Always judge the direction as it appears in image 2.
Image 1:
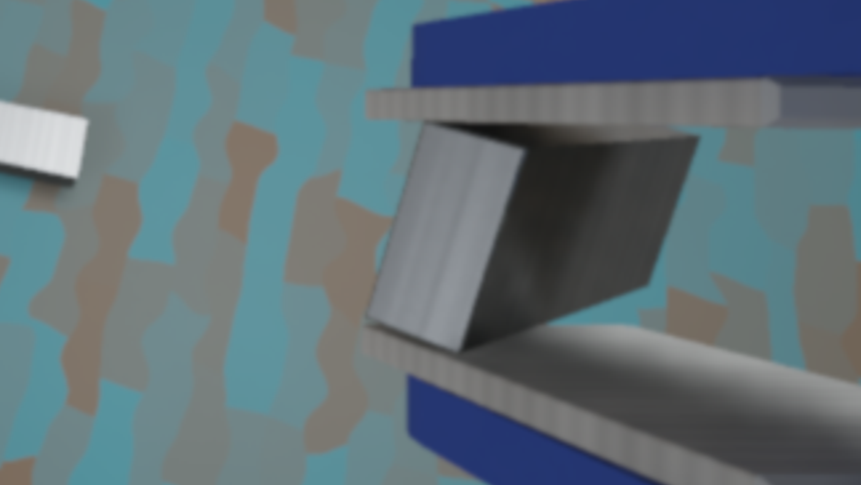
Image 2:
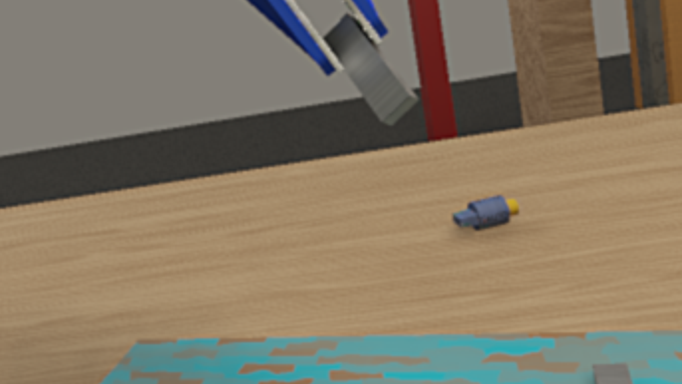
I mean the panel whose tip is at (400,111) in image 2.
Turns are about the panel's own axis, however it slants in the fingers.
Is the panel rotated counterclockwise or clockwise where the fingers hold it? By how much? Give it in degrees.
counterclockwise, 15°
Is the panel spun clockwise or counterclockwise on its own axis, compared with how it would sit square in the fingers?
counterclockwise
